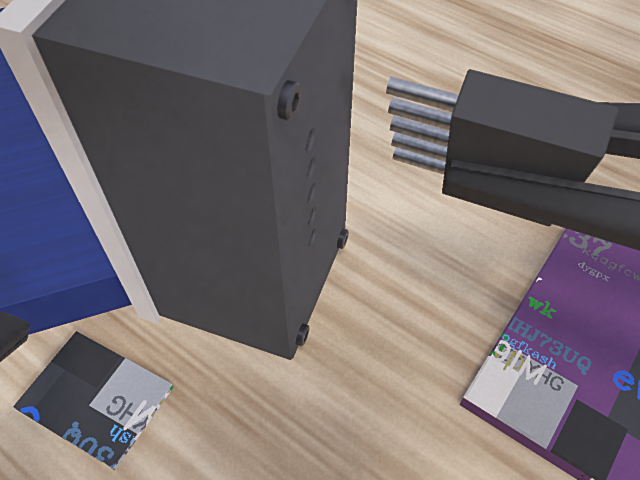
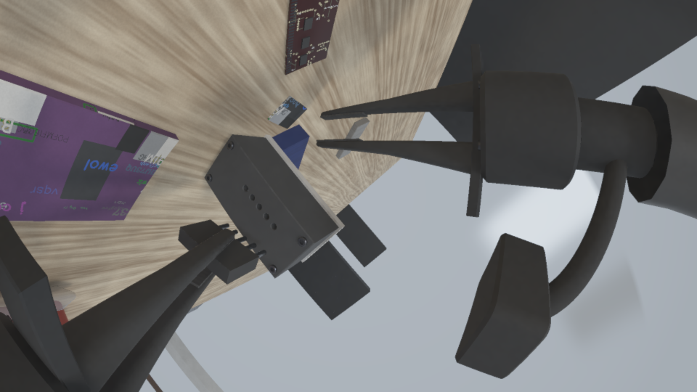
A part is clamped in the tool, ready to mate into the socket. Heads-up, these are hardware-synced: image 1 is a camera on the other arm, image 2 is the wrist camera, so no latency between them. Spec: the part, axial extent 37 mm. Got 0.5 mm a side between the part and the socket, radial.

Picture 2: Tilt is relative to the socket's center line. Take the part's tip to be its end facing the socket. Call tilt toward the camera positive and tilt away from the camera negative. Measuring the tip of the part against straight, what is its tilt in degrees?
-2°
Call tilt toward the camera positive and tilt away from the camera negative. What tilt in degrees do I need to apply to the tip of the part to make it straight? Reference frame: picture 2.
+2°
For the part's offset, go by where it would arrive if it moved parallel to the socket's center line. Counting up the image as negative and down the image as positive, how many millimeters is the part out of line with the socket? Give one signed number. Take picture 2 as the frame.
+16.0 mm
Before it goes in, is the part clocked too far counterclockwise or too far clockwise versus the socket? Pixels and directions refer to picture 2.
counterclockwise
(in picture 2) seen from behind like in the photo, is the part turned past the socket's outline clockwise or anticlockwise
anticlockwise
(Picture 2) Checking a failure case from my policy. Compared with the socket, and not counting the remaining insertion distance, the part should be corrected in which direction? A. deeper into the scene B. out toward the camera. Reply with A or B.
B
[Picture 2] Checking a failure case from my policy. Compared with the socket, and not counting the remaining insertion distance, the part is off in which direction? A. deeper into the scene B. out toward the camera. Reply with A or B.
A
